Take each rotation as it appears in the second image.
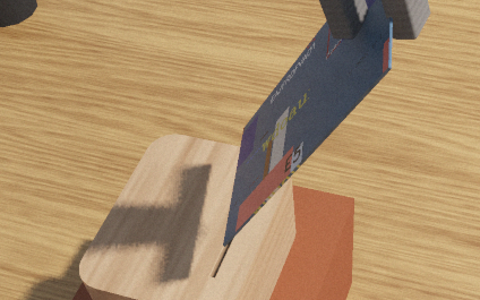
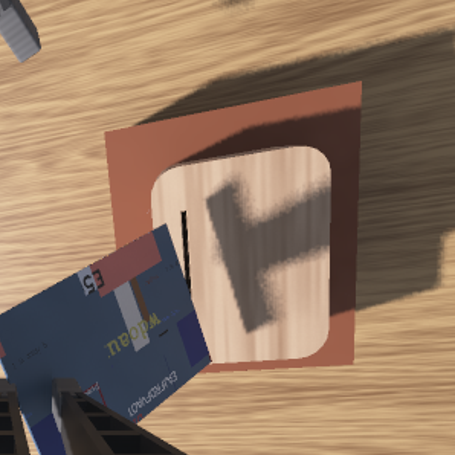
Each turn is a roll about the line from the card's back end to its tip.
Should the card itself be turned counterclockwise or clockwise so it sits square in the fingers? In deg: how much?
clockwise, 34.8°
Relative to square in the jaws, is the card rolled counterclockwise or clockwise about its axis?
counterclockwise
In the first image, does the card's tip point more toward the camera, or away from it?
away
